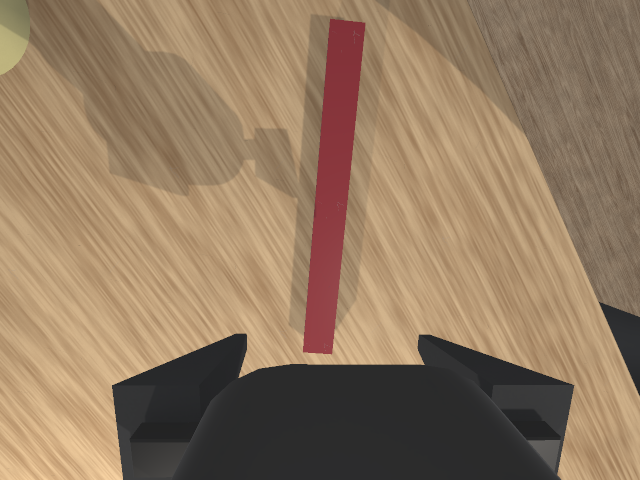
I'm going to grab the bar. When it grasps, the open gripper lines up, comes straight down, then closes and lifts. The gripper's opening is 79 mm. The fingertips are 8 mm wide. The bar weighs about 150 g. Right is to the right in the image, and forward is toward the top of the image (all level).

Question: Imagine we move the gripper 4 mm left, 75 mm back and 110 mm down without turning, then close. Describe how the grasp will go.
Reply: The fingers miss it, and close on air.

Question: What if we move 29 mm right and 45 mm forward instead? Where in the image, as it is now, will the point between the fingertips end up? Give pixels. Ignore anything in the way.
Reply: [400, 245]

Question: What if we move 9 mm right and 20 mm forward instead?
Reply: [352, 300]

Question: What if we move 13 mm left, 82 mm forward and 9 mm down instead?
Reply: [304, 158]

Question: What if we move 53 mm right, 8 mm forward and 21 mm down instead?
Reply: [428, 304]

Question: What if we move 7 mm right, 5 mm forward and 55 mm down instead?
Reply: [337, 289]

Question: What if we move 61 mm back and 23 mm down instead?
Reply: [329, 417]

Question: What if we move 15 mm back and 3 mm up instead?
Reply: [333, 375]

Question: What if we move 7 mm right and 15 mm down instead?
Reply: [343, 325]
